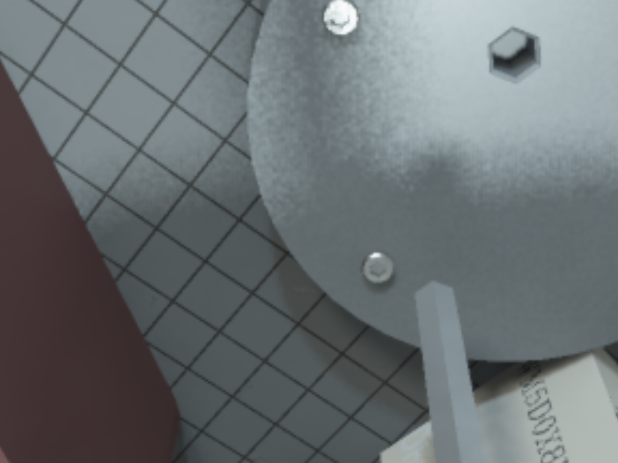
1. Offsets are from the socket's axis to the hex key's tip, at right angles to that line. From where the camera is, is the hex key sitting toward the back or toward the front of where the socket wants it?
back
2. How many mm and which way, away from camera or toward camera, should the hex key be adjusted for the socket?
21.8 mm toward the camera.
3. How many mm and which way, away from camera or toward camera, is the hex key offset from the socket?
21.8 mm away from the camera.
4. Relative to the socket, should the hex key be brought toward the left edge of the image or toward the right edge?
It should be brought toward the right edge.
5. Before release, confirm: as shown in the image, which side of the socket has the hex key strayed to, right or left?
Left
